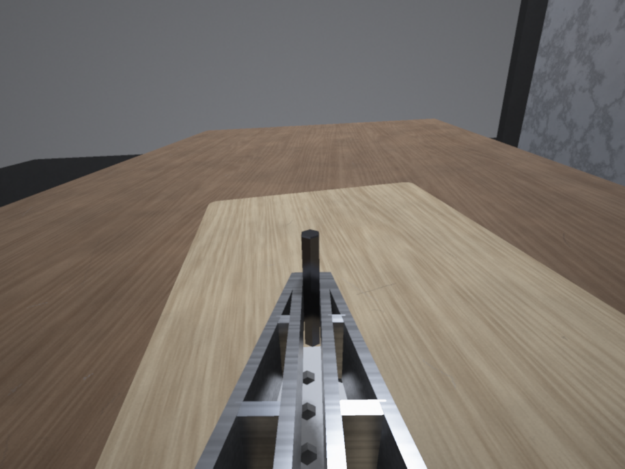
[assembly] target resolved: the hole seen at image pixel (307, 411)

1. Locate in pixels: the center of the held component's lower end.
(312, 341)

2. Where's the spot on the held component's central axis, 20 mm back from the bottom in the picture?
(311, 289)

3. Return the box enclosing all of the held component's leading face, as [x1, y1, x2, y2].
[305, 335, 320, 347]

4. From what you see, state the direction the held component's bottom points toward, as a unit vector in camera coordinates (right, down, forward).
[0.02, 0.89, 0.46]

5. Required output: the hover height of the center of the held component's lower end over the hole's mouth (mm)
17.7 mm

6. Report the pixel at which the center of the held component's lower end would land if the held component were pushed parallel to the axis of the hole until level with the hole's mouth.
(315, 381)

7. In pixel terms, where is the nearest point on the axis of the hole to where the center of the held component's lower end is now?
(303, 369)

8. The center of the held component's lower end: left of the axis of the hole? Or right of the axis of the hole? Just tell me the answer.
Right

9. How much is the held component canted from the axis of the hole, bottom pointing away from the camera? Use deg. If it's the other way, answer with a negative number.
2

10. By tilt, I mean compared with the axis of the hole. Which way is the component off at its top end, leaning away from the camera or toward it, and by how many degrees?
Toward the camera, 2°

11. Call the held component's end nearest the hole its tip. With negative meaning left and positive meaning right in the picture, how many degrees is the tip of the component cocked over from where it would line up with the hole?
-2°

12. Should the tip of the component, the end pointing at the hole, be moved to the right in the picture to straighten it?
Yes

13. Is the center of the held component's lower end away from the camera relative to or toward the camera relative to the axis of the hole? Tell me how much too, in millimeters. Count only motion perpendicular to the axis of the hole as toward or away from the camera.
Away, 10.7 mm

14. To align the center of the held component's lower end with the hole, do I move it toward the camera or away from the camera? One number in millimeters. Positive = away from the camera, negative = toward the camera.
-10.7
